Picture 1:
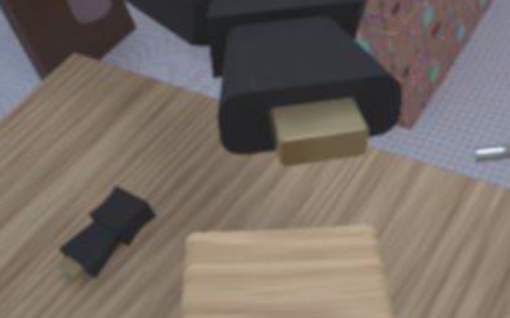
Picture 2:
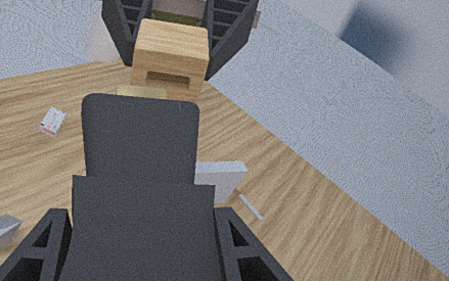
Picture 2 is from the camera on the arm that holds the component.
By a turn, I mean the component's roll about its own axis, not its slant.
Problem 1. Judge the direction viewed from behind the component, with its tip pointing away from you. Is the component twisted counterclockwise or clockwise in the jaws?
Clockwise
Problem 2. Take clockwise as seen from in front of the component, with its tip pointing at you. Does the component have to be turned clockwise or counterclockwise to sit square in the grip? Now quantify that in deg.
Clockwise, 8 degrees
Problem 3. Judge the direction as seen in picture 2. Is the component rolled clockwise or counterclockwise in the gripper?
Clockwise
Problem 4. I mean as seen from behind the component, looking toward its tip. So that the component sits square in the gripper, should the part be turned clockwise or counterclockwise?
Counterclockwise
